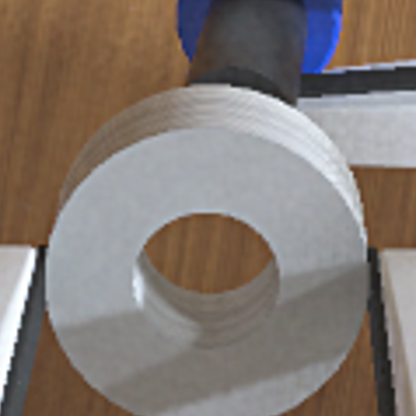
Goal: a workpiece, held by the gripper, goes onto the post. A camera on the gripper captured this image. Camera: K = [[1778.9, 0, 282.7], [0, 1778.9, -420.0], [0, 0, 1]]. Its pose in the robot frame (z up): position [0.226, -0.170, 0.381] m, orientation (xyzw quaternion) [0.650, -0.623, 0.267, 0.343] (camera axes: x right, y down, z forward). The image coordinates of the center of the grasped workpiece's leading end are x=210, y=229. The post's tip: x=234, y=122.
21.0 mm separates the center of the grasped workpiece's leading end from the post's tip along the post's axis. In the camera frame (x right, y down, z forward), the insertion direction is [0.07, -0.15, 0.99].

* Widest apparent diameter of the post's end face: 117 px
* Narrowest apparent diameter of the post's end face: 109 px
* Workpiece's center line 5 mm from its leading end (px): x=208, y=259
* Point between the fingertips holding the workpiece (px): x=207, y=271
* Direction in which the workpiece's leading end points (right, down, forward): [-0.01, -0.15, 0.99]
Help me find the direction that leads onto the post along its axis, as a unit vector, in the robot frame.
[0.07, -0.82, -0.57]
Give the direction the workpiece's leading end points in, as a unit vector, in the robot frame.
[0.07, -0.77, -0.64]
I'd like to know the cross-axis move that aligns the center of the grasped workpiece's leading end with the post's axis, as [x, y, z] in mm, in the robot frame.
[0.0, 0.0, 0.0]
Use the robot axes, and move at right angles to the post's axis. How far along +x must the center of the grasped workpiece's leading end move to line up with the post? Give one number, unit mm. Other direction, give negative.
0
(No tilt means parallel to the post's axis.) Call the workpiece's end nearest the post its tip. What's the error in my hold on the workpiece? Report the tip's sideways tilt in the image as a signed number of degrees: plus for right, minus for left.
-5°
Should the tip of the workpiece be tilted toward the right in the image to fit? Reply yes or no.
yes
